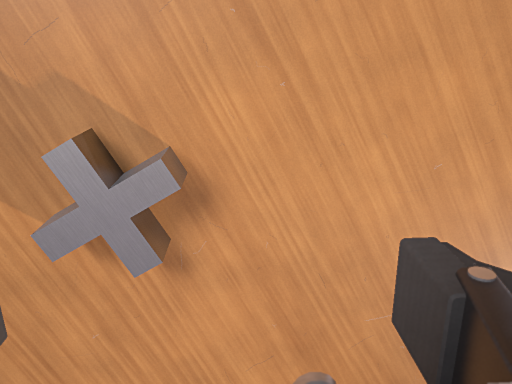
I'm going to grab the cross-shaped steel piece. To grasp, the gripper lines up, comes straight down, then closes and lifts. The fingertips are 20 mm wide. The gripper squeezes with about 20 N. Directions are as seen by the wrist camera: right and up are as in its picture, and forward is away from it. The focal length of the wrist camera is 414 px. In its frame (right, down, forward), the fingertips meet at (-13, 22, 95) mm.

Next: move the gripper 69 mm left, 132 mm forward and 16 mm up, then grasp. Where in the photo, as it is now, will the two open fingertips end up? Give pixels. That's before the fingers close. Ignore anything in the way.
(22, 205) and (188, 201)

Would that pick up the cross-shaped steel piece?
Yes.

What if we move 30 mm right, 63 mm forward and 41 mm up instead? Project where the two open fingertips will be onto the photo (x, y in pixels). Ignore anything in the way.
(181, 144) and (416, 139)

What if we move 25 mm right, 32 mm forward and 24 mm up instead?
(147, 191) and (440, 183)

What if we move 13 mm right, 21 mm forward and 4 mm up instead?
(94, 262) and (414, 251)

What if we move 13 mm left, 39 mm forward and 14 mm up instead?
(34, 221) and (314, 213)
